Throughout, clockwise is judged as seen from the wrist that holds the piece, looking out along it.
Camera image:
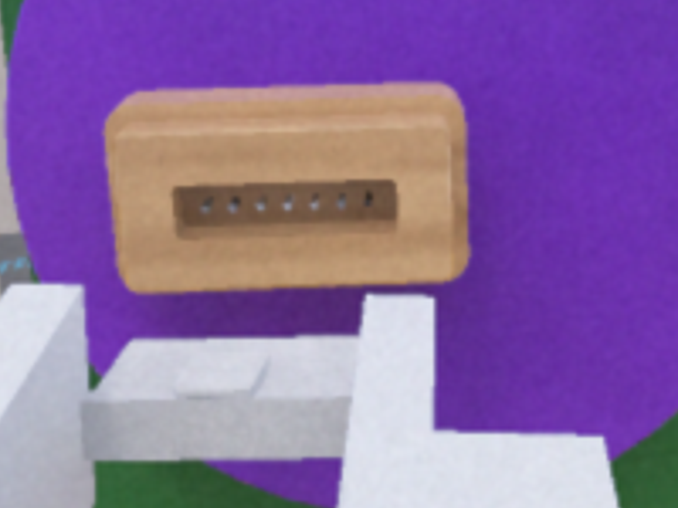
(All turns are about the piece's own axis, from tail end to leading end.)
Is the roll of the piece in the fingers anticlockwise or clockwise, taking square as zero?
Anticlockwise

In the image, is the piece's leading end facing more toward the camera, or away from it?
Away
